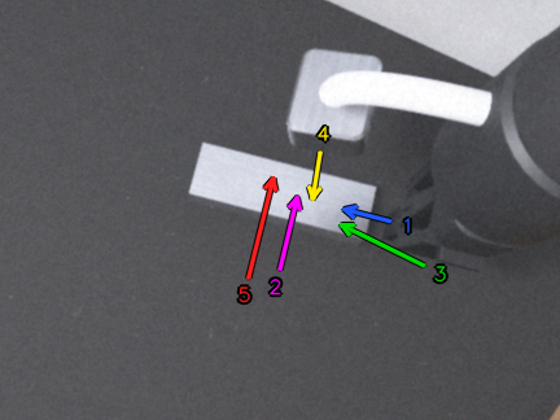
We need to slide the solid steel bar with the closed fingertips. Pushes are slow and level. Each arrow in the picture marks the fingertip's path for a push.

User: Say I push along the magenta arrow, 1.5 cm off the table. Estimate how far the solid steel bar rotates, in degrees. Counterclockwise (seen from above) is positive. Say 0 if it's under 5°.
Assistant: 10
